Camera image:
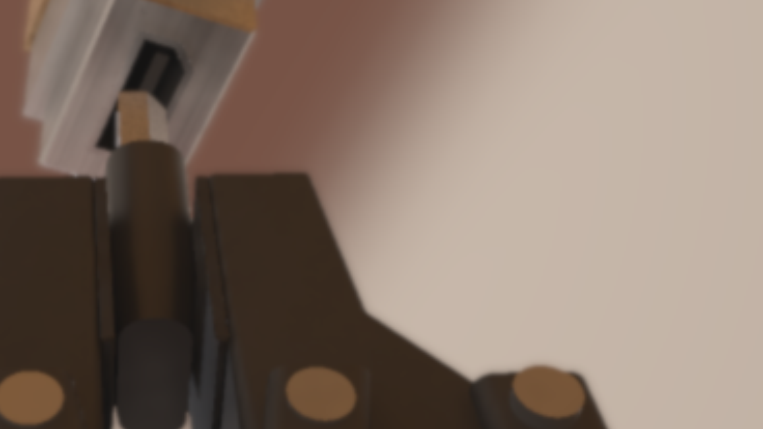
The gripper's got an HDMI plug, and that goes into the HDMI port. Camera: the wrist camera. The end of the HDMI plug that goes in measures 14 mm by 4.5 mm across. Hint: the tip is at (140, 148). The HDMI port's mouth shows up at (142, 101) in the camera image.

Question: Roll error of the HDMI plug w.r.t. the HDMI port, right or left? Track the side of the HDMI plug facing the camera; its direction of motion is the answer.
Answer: left

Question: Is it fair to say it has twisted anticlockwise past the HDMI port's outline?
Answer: Yes

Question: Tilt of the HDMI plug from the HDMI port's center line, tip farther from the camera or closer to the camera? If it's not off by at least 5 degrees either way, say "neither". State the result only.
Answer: neither
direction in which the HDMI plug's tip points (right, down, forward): [0.01, -0.62, 0.79]
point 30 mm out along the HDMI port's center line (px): (135, 320)
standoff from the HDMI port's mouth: 7 mm
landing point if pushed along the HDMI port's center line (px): (142, 100)
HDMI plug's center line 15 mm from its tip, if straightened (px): (136, 256)
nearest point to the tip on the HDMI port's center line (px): (141, 148)
